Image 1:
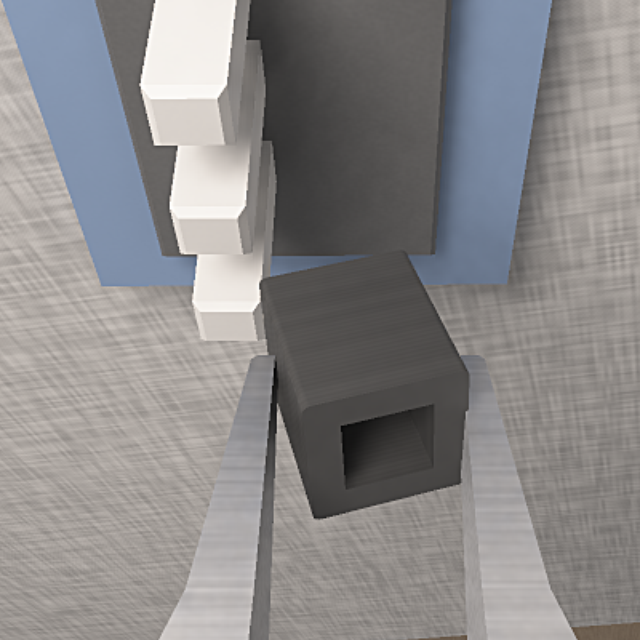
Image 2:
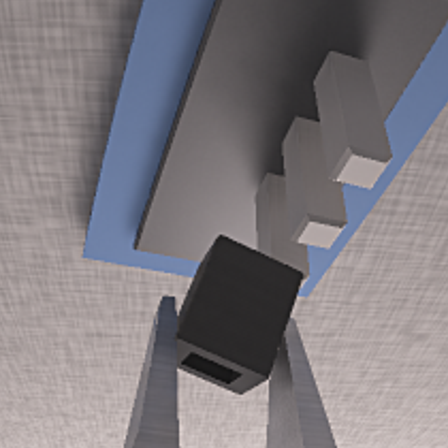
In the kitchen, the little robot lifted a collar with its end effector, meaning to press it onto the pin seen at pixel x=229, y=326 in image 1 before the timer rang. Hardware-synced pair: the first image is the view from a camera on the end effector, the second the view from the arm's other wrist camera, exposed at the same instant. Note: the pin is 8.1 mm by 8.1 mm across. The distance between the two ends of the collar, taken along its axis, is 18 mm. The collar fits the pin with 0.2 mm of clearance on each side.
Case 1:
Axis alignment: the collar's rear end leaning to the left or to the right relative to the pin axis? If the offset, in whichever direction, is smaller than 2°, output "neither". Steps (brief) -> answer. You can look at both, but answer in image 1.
Leading end at (336, 319)
10 mm back along its center line: (363, 384)
If it were straight, that would be at (335, 403)
The difference has a component of 25.9 px to the right
At about 10.28 px/mm, that's 25.9 / 10.28 = 2.5 mm
Its rear end leans asin(2.5 / 10) = 14° that way, so its leading end points to the left
Answer: Right
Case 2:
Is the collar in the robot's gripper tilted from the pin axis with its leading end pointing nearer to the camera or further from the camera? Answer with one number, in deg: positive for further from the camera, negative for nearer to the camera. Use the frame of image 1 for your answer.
16
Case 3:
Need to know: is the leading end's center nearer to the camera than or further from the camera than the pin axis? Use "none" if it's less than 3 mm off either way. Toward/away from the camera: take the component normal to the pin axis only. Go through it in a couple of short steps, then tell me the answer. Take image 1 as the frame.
Image 1: leading end at (336, 319), pin at (229, 326)
Image 2: leading end at (249, 269), pin at (361, 171)
Let g be the gap along the axis, d the offset away from image 1's camera, and s the offset to the right in image 1
s ≈ 11.9 mm
In image 1 it looks -1.7 mm out along the axis: 0.83 g + 0.55 d - 0.03 s = -1.7
In image 2 it looks 12.5 mm out along the axis: 0.73 g - 0.53 d - 0.44 s = 12.5
Solving: g = 10.7 mm, d = -18.7 mm
Answer: Nearer
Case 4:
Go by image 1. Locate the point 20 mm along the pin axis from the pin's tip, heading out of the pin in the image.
(215, 476)
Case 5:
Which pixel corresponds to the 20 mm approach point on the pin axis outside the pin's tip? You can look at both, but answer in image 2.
(378, 270)
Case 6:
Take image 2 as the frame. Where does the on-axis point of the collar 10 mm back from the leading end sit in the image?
(229, 321)
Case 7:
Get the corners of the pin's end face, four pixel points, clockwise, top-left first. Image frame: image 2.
(352, 154), (386, 163), (369, 188), (336, 180)
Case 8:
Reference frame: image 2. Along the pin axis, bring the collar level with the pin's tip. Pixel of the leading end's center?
(247, 219)
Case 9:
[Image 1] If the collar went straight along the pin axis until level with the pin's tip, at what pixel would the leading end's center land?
(338, 237)
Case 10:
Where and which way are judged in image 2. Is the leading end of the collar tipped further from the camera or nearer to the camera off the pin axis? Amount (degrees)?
Nearer, 6°
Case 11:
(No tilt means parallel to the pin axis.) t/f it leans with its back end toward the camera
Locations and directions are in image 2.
false
